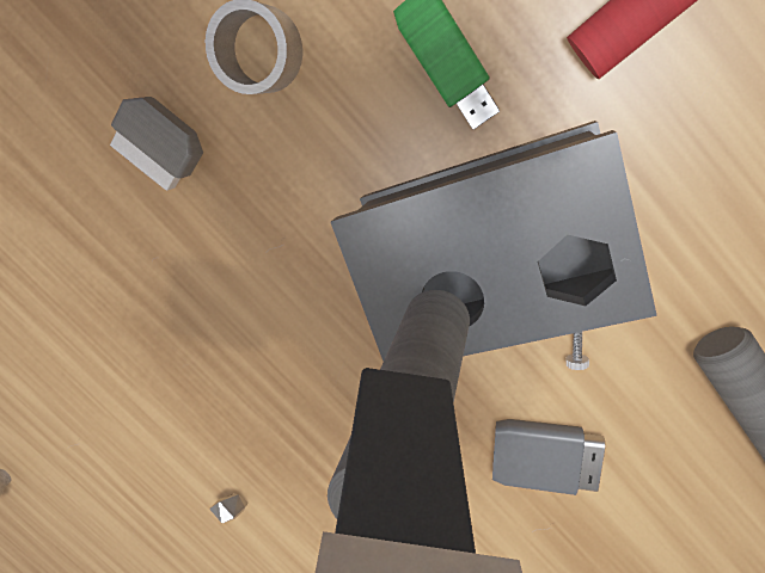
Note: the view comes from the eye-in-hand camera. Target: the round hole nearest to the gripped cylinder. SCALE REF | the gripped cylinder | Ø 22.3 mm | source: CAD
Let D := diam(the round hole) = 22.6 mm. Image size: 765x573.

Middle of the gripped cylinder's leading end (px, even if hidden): (438, 316)
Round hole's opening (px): (452, 301)
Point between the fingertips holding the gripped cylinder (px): (393, 445)
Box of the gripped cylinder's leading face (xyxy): [412, 292, 464, 339]
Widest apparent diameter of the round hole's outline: 64 px
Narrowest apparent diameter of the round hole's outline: 58 px
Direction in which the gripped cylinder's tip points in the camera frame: [0.23, -0.41, 0.88]
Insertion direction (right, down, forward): [0.22, -0.35, 0.91]
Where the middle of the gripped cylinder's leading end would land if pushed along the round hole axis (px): (440, 310)
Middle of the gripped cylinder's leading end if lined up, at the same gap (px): (450, 306)
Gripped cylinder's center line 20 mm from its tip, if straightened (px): (430, 341)
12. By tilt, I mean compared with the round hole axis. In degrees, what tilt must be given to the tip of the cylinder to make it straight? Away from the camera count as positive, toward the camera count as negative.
+4°
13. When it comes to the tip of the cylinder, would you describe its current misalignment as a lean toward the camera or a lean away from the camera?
Toward
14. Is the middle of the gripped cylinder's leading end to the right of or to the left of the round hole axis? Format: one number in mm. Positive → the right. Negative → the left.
-3.2
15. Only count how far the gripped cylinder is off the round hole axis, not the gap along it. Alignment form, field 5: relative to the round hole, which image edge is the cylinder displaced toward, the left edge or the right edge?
Left edge
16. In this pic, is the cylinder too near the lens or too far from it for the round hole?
Too far
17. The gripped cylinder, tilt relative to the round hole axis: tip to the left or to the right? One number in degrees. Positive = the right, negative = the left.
0
